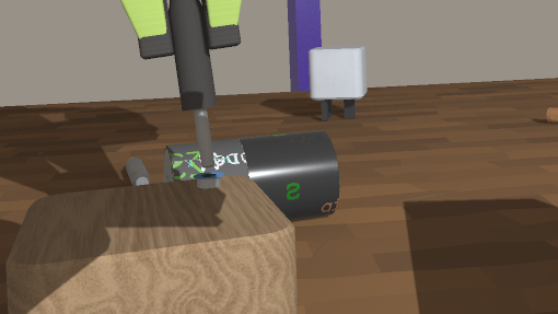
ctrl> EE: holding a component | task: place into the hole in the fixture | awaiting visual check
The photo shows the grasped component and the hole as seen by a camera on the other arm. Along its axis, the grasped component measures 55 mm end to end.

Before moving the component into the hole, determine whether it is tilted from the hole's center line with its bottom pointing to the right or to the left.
Right
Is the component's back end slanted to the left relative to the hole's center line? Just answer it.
Yes
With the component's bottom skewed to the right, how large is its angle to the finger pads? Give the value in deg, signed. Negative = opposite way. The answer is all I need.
0
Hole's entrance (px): [208, 175]
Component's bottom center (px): [208, 167]
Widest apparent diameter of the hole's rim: 15 px
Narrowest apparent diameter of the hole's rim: 3 px
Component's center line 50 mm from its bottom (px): [184, 4]
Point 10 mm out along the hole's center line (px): [207, 142]
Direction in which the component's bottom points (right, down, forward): [0.15, 0.99, -0.06]
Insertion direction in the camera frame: [0.04, 1.00, 0.01]
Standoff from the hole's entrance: 2.6 mm
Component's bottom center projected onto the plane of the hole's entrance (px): [208, 175]
